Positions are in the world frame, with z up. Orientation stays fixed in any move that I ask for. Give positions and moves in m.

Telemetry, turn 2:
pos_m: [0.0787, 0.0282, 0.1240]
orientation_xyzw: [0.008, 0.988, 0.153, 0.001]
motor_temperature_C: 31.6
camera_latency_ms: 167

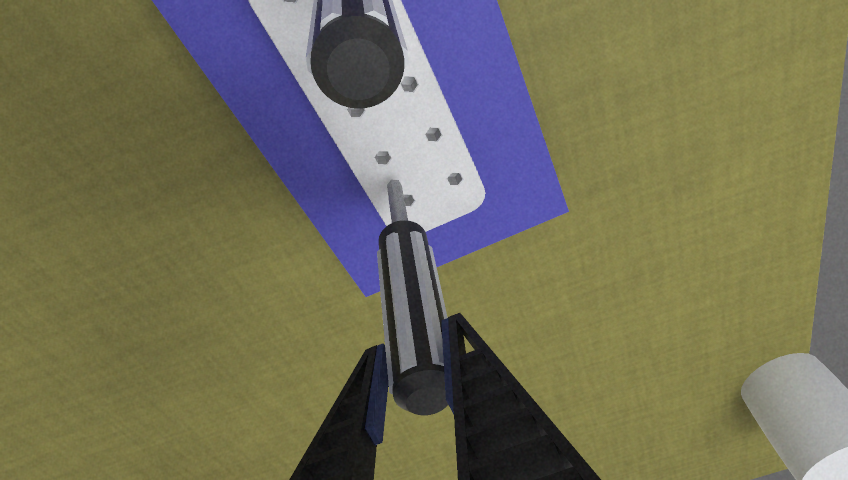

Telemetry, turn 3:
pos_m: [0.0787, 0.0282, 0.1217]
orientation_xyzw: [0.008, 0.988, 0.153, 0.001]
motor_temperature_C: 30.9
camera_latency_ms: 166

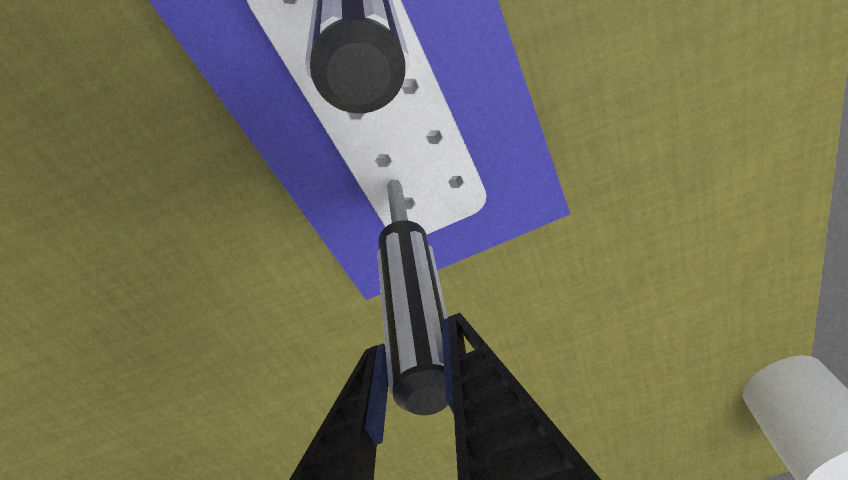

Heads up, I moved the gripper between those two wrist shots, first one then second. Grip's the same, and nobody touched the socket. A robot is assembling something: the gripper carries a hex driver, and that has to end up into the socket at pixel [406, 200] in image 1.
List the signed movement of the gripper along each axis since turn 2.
[0.0000, 0.0000, -0.0023]
